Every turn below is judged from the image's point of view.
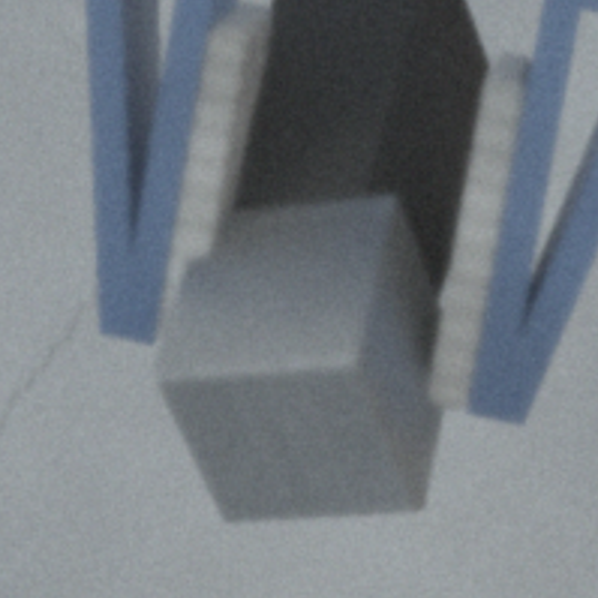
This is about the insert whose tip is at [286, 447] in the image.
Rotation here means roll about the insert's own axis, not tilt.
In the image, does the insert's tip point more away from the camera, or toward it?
toward

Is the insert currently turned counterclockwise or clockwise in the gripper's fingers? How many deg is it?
23.6° counterclockwise

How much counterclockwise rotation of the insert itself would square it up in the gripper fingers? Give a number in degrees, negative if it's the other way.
-23.6
